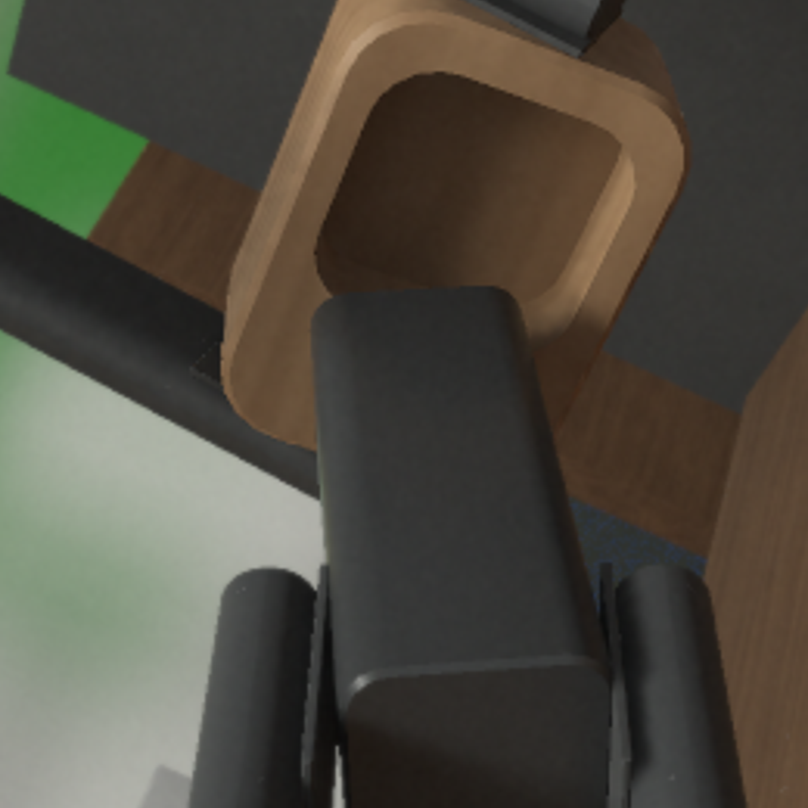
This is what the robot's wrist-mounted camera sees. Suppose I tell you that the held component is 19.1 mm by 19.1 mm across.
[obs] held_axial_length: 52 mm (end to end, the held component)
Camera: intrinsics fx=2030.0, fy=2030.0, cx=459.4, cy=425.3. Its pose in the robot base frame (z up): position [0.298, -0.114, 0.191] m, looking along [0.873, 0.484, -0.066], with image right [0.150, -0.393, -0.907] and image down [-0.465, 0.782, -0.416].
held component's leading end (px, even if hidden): (417, 377)
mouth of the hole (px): (473, 220)
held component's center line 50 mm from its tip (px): (476, 749)
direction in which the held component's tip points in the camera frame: [-0.10, -0.55, 0.83]
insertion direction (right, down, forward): [-0.05, -0.54, 0.84]
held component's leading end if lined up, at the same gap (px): (475, 237)
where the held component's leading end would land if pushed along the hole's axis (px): (416, 360)
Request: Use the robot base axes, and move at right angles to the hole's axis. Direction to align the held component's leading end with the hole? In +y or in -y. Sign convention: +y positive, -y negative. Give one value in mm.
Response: -15.2
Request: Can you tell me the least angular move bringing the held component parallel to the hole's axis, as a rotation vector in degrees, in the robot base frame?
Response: [0, 3, -1]
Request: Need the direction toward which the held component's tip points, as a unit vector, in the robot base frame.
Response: [0.96, 0.02, 0.26]
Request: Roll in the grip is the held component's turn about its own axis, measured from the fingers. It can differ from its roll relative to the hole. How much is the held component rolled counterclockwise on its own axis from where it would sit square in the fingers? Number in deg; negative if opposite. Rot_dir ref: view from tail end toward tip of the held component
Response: 0.0
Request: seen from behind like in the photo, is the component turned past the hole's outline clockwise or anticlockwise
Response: anticlockwise
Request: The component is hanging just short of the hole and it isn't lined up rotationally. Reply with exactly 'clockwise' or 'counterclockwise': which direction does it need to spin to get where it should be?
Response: clockwise
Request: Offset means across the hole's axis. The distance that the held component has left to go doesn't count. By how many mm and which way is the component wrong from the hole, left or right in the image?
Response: 6.3 mm left
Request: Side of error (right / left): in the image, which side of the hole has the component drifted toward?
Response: Left
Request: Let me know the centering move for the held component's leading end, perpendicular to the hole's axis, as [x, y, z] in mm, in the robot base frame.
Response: [-0.2, -15.2, 0.8]
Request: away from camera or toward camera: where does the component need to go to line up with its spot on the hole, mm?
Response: toward camera, 13.9 mm
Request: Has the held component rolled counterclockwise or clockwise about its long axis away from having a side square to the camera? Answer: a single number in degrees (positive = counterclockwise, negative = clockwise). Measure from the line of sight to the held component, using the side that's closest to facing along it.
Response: -6.6
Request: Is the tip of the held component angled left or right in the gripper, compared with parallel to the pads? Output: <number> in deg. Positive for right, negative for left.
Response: -5.6
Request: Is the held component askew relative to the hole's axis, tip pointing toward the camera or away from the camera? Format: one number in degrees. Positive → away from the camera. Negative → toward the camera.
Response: -0.5
